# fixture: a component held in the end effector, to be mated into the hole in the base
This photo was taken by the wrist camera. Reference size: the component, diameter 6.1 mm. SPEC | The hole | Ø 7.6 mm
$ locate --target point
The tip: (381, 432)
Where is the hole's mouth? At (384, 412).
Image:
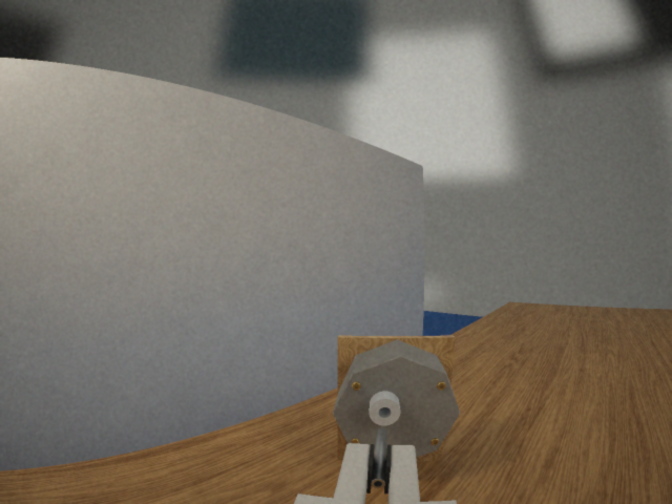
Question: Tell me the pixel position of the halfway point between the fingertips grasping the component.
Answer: (380, 458)

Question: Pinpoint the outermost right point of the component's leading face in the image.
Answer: (387, 432)

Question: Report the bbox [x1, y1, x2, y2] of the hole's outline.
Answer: [378, 407, 391, 417]

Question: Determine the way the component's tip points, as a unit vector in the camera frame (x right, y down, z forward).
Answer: [0.16, 0.00, 0.99]

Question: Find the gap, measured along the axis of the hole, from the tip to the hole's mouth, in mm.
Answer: 19.6

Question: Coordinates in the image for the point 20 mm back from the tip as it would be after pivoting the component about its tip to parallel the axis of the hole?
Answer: (381, 452)

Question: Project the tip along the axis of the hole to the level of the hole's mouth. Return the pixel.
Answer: (381, 416)

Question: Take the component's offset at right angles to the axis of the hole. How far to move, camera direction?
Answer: 2.3 mm toward the camera.

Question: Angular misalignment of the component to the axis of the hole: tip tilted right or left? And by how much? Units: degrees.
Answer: 2° right
